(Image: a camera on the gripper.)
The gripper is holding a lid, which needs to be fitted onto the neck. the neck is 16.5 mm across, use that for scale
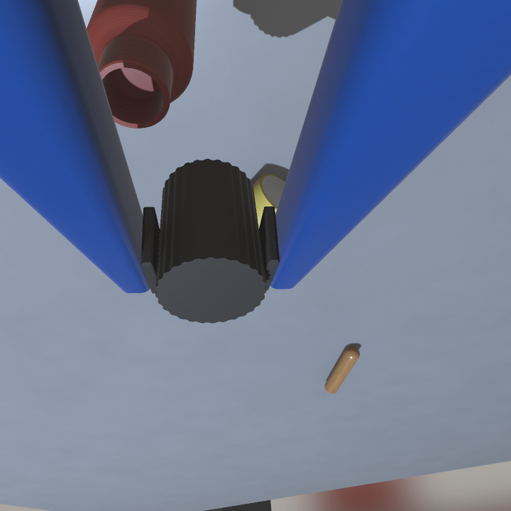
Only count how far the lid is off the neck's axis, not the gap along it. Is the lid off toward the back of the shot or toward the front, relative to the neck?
Toward the back
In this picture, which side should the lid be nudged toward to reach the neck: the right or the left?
It should be nudged toward the left.
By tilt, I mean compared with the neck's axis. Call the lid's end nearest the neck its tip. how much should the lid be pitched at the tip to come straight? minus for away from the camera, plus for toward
+3°
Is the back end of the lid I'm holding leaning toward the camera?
Yes.
